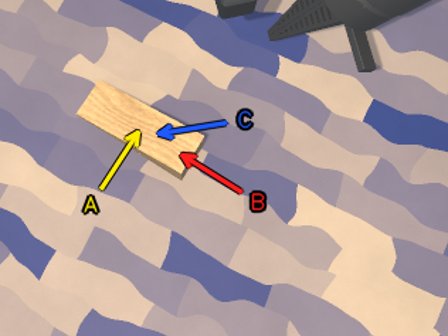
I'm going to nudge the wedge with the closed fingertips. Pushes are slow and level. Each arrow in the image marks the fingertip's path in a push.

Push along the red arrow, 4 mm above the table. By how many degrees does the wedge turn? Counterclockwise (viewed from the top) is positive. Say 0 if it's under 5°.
0
